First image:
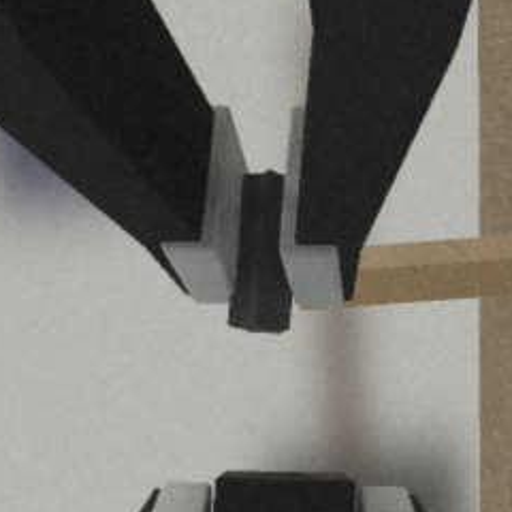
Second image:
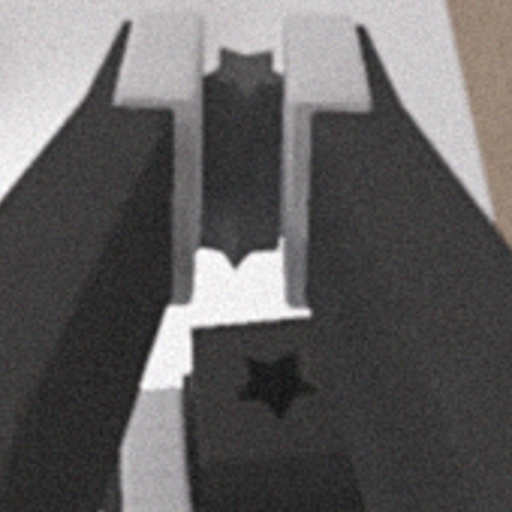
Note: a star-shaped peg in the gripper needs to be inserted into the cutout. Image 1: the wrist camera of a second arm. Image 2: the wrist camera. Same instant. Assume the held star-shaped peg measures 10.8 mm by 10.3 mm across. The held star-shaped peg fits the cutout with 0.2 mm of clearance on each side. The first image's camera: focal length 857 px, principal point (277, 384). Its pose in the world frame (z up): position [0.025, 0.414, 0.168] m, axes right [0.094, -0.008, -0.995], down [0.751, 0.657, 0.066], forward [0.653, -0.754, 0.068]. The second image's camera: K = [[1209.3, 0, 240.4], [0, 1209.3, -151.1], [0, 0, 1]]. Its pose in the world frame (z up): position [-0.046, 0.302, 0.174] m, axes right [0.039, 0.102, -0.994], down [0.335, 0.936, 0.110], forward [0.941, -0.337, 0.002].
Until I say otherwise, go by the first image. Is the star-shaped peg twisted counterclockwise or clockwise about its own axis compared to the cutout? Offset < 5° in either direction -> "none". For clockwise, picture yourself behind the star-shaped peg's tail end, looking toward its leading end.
clockwise

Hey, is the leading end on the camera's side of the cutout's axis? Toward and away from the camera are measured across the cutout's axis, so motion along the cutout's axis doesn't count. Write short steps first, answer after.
The first image: leading end at (259, 330), cutout at (285, 474)
The second image: leading end at (235, 242), cutout at (275, 381)
Let g be the gap along the axis, d the offset away from the first image's camera, and s the offset to the right in the first image
s ≈ -4.9 mm
In the first image it looks 24.5 mm out along the axis: 1.0 g + 0.05 d = 24.5
In the second image it looks 16.0 mm out along the axis: 0.65 g + 0.75 d + 0.11 s = 16.0
Solving: g = 24.5 mm, d = 0.9 mm
Answer: no

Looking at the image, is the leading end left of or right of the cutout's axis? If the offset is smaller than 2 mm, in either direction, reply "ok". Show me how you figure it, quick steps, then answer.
Leading end at (259, 330), cutout at (285, 474)
Gap along the axis ≈ 24.5 mm
Pushed straight in, it lands at (256, 473)
Its miss has a component of 29.2 px left
Scale that way ≈ 5.89 px/mm
Offset = 29.2 / 5.89 = 5.0 mm
Answer: left

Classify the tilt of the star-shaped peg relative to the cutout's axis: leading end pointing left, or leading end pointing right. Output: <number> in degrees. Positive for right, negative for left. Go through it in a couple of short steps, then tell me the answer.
Leading end at (259, 330)
20 mm back along its center line: (269, 215)
If it were straight, that would be at (262, 215)
The difference has a component of 7.2 px right
At about 5.78 px/mm, that's 7.2 / 5.78 = 1.2 mm
Its tail end leans asin(1.2 / 20) = 3° that way, so its leading end points left
Answer: -3

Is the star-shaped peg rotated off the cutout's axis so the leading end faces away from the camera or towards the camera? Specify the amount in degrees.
0°
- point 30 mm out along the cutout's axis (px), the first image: (289, 298)
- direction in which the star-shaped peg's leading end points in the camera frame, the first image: [-0.09, 0.99, -0.05]
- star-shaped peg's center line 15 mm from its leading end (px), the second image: (241, 148)
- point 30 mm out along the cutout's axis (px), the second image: (275, 210)
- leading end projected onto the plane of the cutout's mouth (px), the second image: (238, 379)

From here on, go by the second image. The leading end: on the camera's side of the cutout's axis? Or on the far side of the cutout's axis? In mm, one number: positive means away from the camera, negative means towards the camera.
+0.3
